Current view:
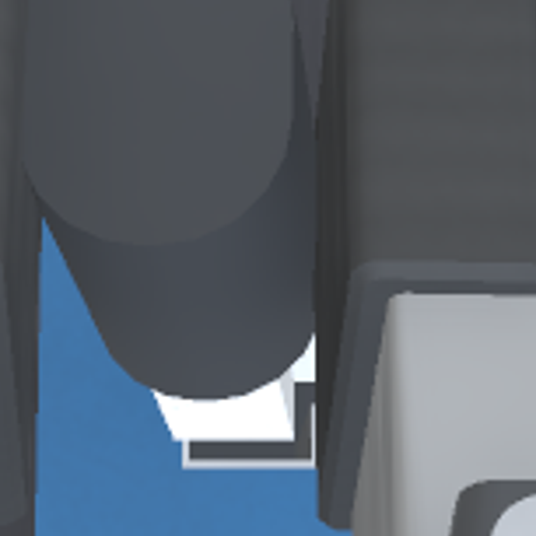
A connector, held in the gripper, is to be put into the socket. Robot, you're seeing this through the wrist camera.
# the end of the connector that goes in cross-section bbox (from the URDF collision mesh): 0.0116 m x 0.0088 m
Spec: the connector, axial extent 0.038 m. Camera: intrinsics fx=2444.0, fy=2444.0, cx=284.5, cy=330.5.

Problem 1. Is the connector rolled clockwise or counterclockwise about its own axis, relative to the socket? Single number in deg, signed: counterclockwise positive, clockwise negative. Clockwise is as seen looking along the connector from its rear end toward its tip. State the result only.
-1

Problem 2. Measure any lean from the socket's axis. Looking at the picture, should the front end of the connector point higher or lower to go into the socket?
higher

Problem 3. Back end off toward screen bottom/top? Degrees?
Toward screen top, 5°

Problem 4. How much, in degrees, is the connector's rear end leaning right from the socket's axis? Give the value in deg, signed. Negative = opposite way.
-7

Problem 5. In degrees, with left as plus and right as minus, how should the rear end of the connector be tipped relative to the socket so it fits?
-7°

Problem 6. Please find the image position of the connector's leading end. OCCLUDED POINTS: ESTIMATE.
(236, 340)

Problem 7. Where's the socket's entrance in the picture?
(250, 358)

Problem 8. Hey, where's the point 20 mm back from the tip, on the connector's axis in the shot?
(200, 220)

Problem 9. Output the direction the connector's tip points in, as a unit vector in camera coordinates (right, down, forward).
[0.07, 0.29, 0.95]

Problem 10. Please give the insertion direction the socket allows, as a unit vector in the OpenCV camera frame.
[-0.05, 0.20, 0.98]

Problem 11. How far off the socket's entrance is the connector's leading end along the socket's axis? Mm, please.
Can't tell exactly when looking along the axis: probably 3 to 18 mm. A look from the side would help.

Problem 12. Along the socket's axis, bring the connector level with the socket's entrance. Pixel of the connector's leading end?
(233, 358)

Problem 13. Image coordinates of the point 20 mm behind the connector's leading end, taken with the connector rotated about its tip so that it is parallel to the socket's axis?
(249, 257)

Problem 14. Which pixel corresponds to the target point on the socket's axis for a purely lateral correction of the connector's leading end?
(253, 340)
